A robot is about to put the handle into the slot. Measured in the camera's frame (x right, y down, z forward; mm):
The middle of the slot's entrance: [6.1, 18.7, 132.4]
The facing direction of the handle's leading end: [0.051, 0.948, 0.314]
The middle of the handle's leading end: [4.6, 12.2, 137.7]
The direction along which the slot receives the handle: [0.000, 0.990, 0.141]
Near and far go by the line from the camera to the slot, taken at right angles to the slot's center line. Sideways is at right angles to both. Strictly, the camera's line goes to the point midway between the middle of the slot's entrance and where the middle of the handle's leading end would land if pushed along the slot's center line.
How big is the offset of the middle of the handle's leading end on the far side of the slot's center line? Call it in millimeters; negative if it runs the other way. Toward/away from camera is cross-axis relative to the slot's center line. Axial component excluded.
6

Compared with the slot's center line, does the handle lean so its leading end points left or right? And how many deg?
Right, 2°

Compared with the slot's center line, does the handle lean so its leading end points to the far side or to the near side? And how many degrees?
Far side, 10°

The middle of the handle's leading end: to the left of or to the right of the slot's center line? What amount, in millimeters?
Left, 2 mm
